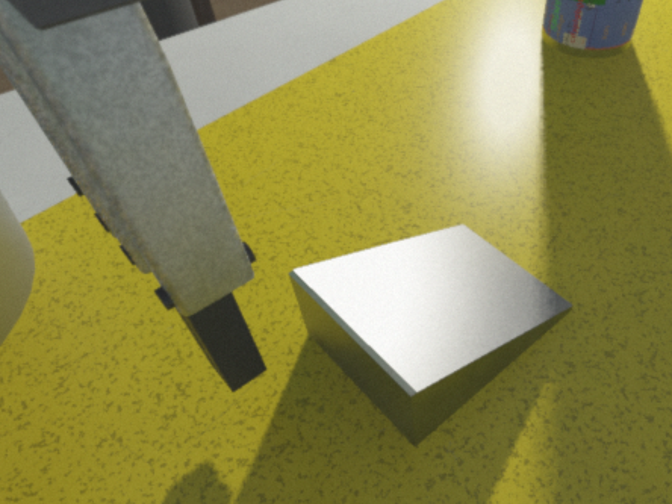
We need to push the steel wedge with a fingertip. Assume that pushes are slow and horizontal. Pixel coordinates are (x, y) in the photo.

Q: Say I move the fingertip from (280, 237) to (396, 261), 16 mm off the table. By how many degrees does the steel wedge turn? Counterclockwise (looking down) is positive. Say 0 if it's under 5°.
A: -11
